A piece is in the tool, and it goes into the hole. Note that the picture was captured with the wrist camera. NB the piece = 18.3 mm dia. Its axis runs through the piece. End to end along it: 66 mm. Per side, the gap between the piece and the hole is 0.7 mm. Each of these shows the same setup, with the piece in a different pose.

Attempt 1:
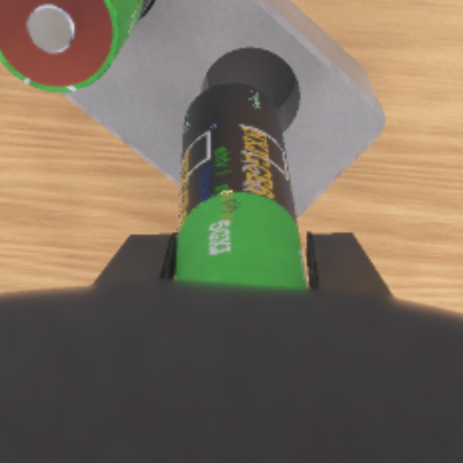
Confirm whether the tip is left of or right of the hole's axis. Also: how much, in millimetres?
Left, 3.1 mm
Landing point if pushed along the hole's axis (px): (234, 109)
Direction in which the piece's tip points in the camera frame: [-0.06, -0.57, 0.82]
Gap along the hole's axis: 11.5 mm

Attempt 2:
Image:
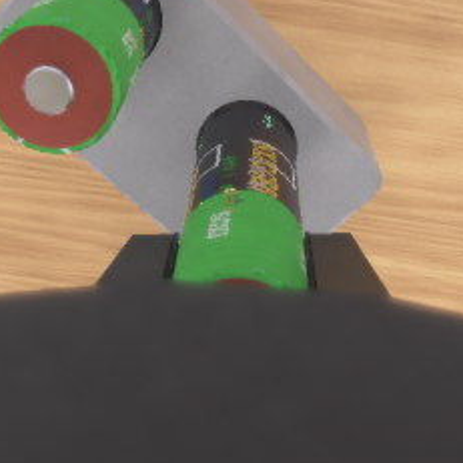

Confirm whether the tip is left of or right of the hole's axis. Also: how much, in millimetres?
0.0 mm
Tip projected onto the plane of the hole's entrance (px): (246, 149)
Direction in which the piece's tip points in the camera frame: [0.00, -0.46, 0.89]
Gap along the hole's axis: 2.4 mm

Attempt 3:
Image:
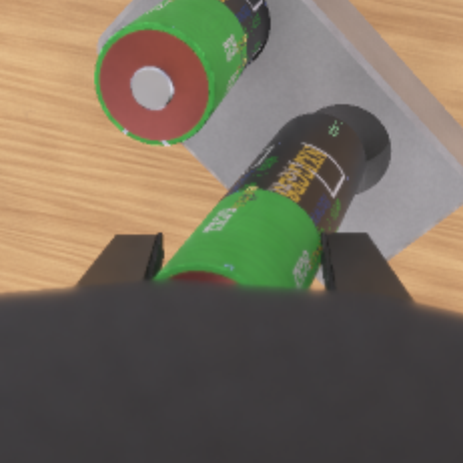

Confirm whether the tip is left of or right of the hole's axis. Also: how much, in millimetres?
Left, 4.1 mm
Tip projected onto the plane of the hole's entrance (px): (325, 137)
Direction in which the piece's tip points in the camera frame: [0.27, -0.43, 0.86]
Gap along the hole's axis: 12.5 mm

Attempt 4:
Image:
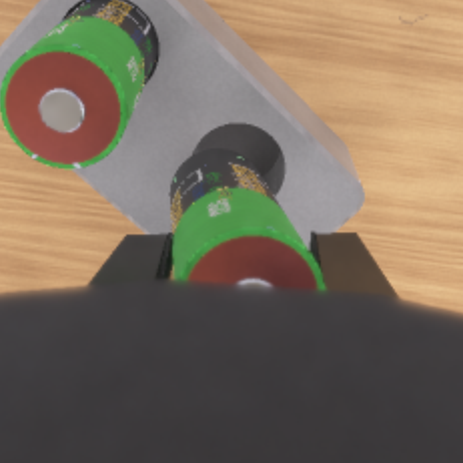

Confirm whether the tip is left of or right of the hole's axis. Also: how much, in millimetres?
Left, 4.0 mm
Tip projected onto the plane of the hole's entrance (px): (218, 173)
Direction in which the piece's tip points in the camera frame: [-0.12, -0.28, 0.95]
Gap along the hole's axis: 12.7 mm

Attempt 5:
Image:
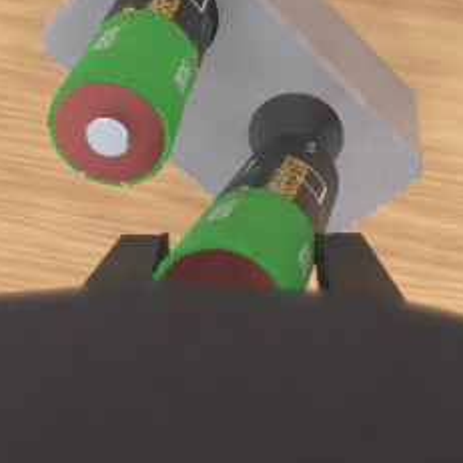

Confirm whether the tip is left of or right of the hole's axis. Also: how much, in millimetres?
Right, 0.3 mm
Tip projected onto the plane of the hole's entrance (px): (296, 144)
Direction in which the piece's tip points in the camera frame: [0.17, -0.33, 0.93]
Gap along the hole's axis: 14.6 mm

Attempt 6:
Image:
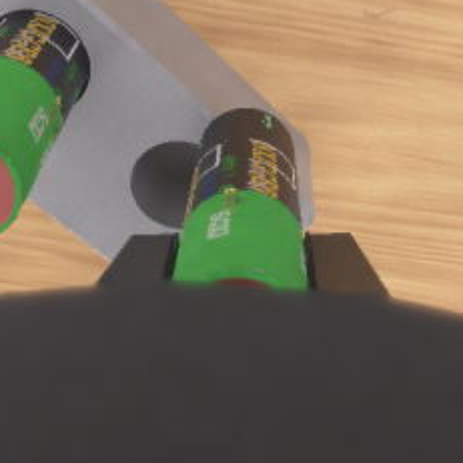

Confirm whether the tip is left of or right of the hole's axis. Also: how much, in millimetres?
Right, 11.8 mm
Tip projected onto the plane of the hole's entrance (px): (246, 151)
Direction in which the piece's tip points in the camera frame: [0.00, -0.46, 0.89]
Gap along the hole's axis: 1.1 mm

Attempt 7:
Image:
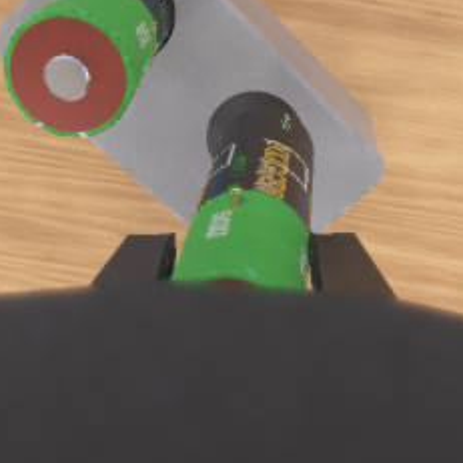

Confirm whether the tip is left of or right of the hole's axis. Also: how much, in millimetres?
Right, 2.4 mm
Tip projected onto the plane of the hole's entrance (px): (267, 134)
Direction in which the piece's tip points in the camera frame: [0.07, -0.46, 0.88]
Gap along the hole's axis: 10.8 mm
